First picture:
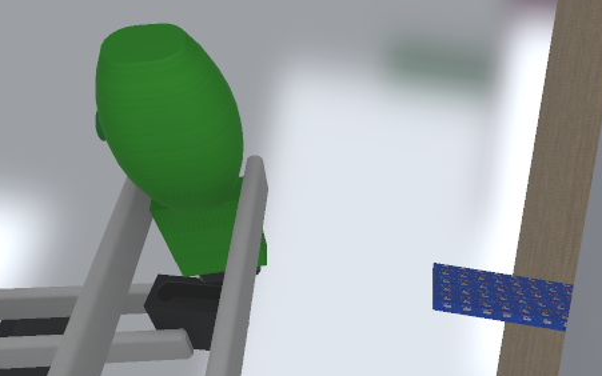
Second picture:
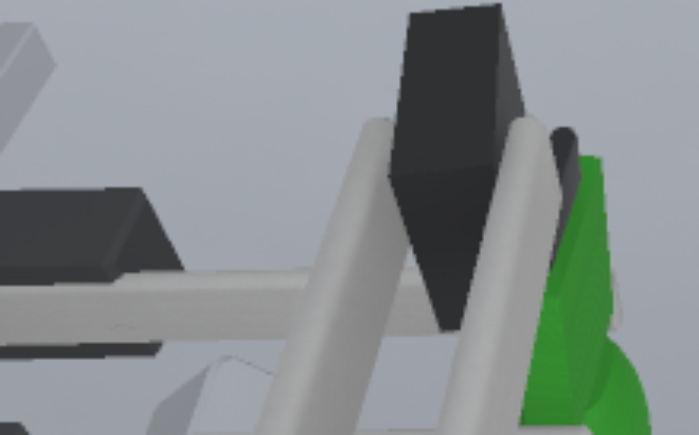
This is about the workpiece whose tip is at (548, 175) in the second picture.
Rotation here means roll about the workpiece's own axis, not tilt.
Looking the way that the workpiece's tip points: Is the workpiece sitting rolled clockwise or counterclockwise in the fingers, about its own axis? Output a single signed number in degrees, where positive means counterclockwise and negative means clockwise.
+6
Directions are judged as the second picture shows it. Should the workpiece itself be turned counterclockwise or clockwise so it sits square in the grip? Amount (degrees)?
Counterclockwise, 6°
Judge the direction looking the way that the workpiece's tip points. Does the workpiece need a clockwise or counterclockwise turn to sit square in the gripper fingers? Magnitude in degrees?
Clockwise, 6°
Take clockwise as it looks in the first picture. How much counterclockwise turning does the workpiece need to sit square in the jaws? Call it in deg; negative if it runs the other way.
-6
